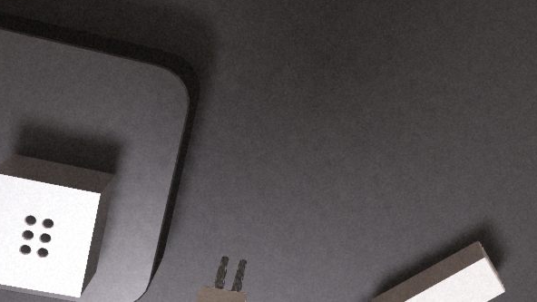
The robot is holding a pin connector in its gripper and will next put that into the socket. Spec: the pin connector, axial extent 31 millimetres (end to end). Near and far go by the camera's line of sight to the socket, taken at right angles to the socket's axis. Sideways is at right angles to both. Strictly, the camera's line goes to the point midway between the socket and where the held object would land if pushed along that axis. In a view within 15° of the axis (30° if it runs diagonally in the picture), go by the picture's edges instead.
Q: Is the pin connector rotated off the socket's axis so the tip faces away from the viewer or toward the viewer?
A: Toward
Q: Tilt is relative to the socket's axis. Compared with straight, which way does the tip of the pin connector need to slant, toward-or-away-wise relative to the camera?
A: Away from the camera
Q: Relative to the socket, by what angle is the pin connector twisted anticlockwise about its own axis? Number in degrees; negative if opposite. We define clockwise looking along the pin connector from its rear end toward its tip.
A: 2.4
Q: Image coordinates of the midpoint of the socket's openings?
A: (36, 236)
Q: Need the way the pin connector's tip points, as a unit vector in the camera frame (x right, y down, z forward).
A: [0.00, -0.52, 0.85]
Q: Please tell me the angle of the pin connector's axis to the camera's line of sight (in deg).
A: 51.8°
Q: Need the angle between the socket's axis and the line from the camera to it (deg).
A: 36.0°
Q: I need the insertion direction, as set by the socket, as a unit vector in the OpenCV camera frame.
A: [-0.11, -0.23, 0.97]
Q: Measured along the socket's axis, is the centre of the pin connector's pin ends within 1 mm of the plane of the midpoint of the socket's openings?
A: No
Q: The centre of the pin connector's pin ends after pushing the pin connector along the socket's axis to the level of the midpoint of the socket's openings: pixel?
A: (242, 236)
